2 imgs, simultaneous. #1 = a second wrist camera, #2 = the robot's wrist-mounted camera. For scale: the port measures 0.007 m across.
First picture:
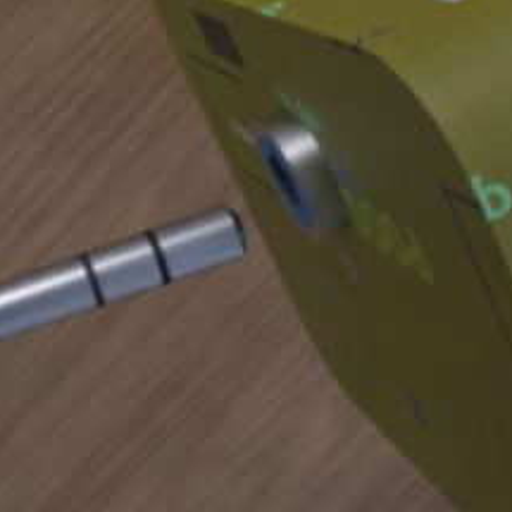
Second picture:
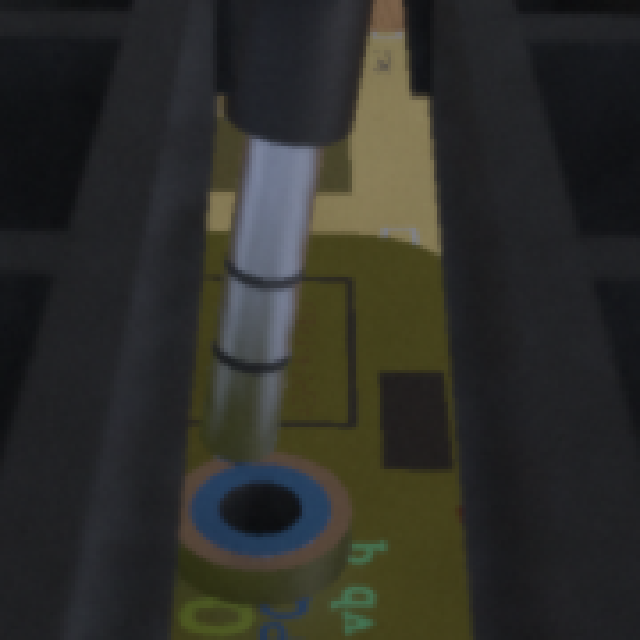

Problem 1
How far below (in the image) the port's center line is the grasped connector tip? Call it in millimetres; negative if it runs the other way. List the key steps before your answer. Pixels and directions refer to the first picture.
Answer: Tip at (239, 228), port at (285, 181)
Gap along the axis ≈ 6.7 mm
Pushed straight in, it lands at (296, 200)
Its miss has a component of 21.9 px toward the bottom of the picture
Scale that way ≈ 9.31 px/mm
Offset = 21.9 / 9.31 = 2.4 mm
Answer: 2.4
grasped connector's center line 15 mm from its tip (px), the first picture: (108, 273)
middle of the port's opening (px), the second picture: (260, 508)
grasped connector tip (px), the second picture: (236, 447)
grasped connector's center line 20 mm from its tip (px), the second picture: (270, 228)
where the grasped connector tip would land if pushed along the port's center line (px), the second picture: (235, 519)
